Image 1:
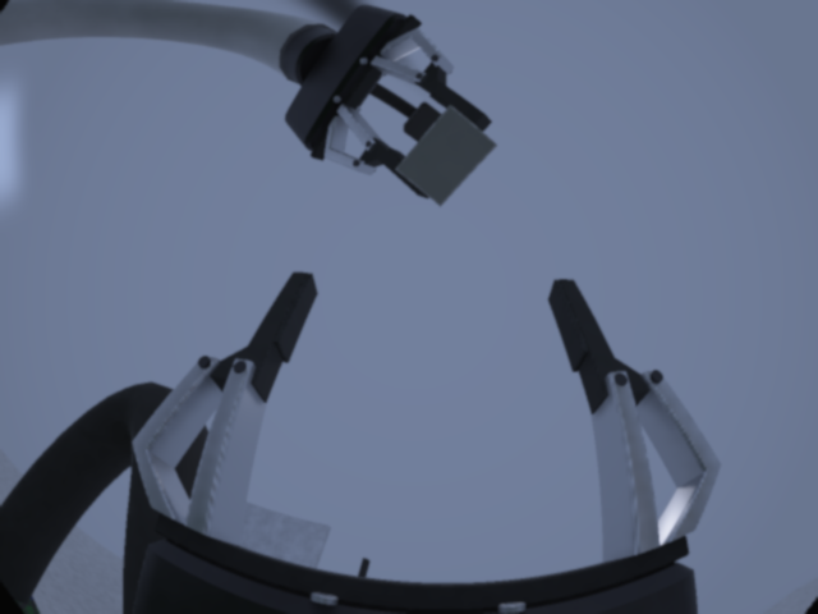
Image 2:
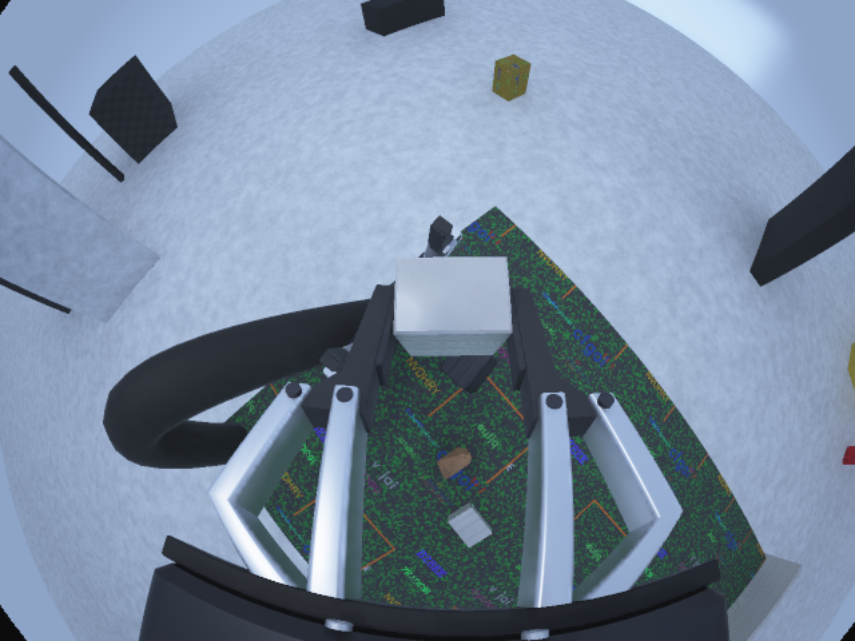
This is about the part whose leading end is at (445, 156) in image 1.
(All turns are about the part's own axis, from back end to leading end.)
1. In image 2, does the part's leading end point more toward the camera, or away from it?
Away
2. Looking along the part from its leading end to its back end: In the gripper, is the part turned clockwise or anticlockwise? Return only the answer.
Clockwise
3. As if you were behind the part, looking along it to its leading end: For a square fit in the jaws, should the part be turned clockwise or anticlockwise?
Clockwise
